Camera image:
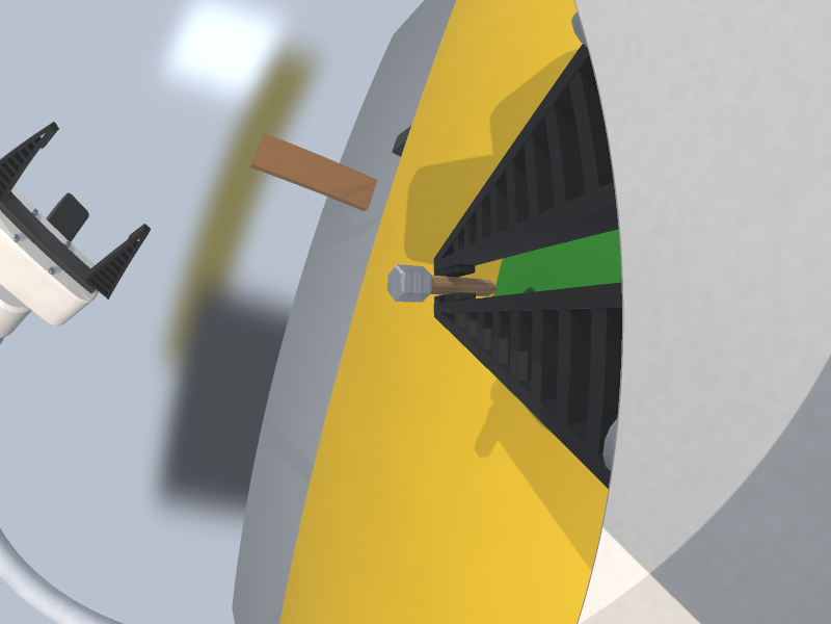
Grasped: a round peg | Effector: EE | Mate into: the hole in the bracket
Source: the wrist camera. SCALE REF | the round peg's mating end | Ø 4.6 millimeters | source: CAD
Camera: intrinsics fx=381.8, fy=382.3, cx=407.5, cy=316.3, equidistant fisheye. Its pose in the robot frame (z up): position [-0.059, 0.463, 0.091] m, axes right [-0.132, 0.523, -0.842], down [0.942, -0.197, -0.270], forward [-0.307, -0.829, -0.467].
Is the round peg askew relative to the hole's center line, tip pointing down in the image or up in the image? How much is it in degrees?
14° up

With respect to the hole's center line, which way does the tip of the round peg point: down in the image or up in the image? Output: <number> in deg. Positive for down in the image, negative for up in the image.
-14

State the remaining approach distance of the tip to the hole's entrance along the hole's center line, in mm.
7 mm

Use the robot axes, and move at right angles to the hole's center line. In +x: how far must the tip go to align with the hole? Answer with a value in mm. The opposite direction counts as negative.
2

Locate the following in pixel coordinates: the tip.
(494, 288)

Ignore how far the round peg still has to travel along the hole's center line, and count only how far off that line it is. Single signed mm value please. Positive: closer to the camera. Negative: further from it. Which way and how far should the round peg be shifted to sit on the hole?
6

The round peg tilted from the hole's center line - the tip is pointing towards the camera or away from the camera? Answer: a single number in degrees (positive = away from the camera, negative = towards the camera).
7

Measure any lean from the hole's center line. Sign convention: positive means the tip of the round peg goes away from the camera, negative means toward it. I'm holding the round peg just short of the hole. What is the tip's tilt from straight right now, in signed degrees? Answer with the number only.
7

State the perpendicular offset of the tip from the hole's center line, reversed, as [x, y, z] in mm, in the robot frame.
[1.8, 6.4, 0.0]

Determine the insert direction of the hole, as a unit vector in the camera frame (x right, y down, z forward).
[0.84, 0.27, 0.47]

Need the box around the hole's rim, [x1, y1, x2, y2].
[521, 287, 535, 305]

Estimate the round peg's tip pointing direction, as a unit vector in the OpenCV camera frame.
[0.86, 0.00, 0.51]

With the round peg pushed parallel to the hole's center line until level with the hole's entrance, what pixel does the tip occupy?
(511, 296)

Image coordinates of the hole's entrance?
(528, 296)

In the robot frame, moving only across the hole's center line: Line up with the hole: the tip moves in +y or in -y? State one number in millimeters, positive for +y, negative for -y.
6

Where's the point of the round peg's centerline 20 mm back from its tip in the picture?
(433, 284)
